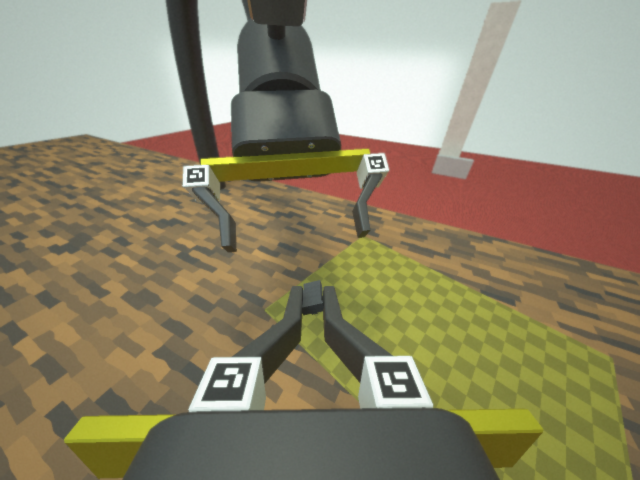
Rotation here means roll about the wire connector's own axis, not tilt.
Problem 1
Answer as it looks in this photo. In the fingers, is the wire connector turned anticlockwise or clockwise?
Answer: Anticlockwise

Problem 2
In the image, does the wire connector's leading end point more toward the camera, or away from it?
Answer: Away

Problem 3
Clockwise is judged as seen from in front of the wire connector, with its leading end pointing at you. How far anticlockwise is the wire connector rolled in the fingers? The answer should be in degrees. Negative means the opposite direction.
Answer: -16

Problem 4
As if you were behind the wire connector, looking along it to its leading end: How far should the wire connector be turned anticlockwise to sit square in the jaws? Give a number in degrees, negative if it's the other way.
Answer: -16

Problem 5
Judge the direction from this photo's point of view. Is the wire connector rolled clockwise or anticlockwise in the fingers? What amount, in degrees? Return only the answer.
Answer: 16 degrees anticlockwise
